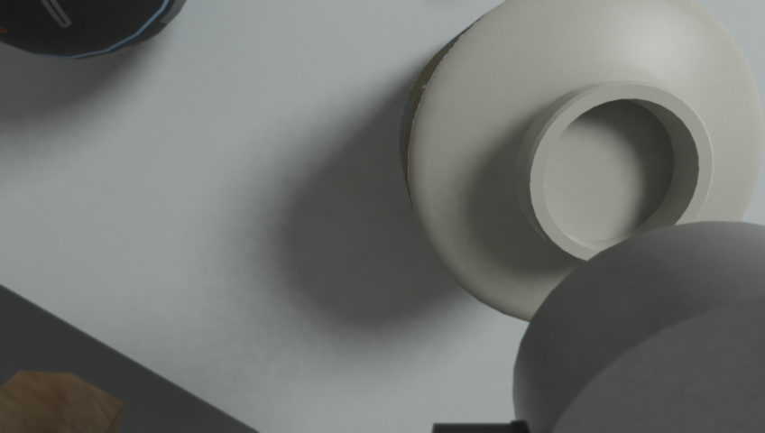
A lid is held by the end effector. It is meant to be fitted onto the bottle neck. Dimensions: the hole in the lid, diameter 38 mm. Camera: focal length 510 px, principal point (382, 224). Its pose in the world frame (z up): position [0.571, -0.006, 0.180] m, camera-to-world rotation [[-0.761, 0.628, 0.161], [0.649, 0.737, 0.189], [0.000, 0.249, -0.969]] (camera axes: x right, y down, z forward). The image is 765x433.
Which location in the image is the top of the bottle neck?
(620, 178)
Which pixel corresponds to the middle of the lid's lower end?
(696, 393)
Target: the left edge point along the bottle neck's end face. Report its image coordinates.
(530, 178)
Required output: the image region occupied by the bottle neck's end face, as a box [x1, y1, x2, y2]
[530, 84, 711, 263]
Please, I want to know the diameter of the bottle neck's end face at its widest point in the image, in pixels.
191
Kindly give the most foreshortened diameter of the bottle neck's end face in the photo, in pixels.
169
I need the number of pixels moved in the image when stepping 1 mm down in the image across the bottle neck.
5.1
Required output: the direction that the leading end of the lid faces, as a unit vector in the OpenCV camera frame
[0.17, -0.25, 0.95]
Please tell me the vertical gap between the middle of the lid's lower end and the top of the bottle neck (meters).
0.045
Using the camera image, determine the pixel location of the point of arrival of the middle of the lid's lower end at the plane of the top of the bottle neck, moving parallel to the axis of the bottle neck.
(562, 265)
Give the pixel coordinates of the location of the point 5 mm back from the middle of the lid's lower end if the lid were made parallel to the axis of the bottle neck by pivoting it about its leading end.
(724, 420)
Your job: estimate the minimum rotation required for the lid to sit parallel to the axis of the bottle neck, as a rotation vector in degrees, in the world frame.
[-6, -7, 0]
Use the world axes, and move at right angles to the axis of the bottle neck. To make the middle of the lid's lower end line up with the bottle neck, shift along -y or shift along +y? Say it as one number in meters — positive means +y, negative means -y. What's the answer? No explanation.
-0.007
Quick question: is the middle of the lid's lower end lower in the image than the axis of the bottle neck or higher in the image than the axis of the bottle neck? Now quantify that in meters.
0.018 m lower
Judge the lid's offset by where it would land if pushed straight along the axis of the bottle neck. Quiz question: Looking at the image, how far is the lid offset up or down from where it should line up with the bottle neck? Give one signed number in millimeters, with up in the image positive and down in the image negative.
-18 mm
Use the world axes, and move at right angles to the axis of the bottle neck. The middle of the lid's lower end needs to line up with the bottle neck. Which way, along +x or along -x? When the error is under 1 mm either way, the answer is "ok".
-x
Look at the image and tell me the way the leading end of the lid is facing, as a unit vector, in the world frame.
[-0.13, 0.10, -0.99]
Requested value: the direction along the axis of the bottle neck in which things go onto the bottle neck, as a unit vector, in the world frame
[0.00, 0.00, -1.00]
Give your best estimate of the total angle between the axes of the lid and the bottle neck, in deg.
10
